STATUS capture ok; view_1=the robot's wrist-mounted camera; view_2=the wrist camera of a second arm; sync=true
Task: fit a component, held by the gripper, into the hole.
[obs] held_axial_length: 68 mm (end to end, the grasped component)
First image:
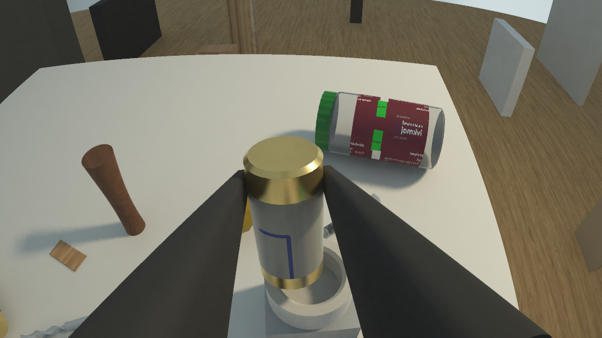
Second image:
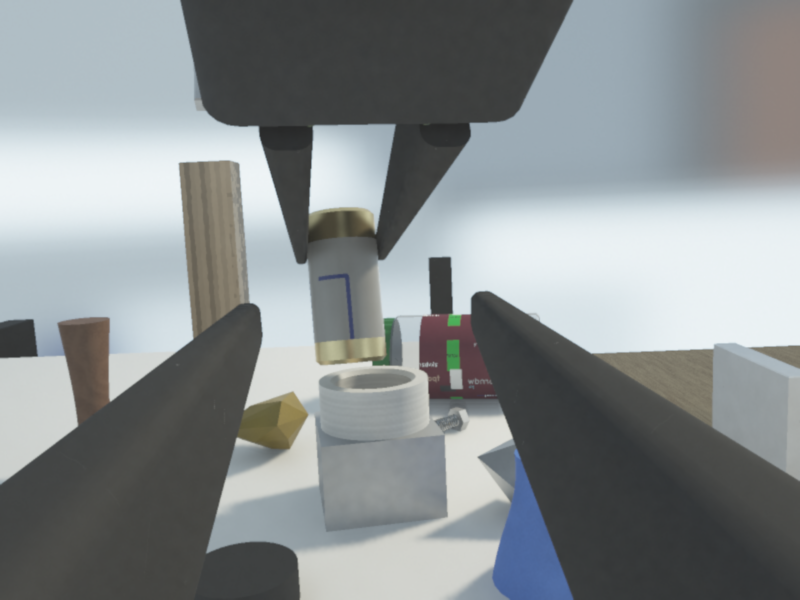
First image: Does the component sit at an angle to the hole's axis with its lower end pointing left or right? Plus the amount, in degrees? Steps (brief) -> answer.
Lower end at [292, 267]
50 mm back along its center line: [285, 189]
If it were straight, that would be at [288, 205]
The difference has a component of 2.7 px left
At about 2.43 px/mm, that's 2.7 / 2.43 = 1.1 mm
Its top leans asin(1.1 / 50) = 1° that way, so its lower end points right
Answer: right, 1 deg

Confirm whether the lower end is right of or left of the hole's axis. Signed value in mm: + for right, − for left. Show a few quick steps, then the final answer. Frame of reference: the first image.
Lower end at [292, 267], hole at [310, 273]
Gap along the axis ≈ 8.0 mm
Pushed straight in, it lands at [292, 274]
Its miss has a component of 17.6 px left
Scale that way ≈ 1.87 px/mm
Offset = 17.6 / 1.87 = 9.4 mm
Answer: -9.4

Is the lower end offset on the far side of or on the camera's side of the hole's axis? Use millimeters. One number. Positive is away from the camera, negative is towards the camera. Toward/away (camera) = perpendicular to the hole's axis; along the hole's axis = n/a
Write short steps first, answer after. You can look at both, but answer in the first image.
The first image: lower end at [292, 267], hole at [310, 273]
The second image: lower end at [351, 362], hole at [373, 378]
Let g be the gap along the axis, d the offset away from the first image's camera, and s the offset to the right in the first image
s ≈ -9.4 mm
In the first image it looks 2.9 mm out along the axis: 0.48 g + 0.88 d + 0.05 s = 2.9
In the second image it looks 7.5 mm out along the axis: 0.97 g + 0.24 d + 0.02 s = 7.5
Solving: g = 8.1 mm, d = -0.6 mm
Answer: -0.6

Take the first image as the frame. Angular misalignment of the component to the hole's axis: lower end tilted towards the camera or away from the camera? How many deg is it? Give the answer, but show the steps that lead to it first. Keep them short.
If it were straight, the component would be seen about 30° from end-on
It's seen about 41° from end-on
Its top leans 41 - 30 = 11° away from the camera, so its lower end points towards the camera
Answer: towards, 11 deg
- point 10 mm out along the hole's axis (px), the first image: [310, 264]
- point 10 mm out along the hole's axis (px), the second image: [371, 356]
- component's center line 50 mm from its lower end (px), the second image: [342, 253]
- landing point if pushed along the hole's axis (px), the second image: [352, 379]
